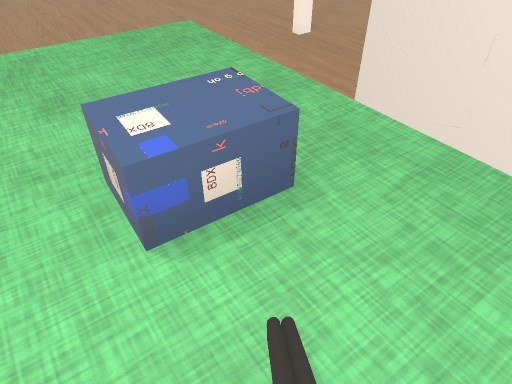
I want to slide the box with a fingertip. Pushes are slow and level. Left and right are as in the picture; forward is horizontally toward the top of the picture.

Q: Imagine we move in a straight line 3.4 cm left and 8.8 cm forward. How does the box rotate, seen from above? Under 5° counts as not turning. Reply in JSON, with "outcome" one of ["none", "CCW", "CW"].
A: {"outcome": "none"}

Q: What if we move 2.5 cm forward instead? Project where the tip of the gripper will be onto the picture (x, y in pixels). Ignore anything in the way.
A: [277, 271]

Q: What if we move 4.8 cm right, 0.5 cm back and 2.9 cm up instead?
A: [459, 292]
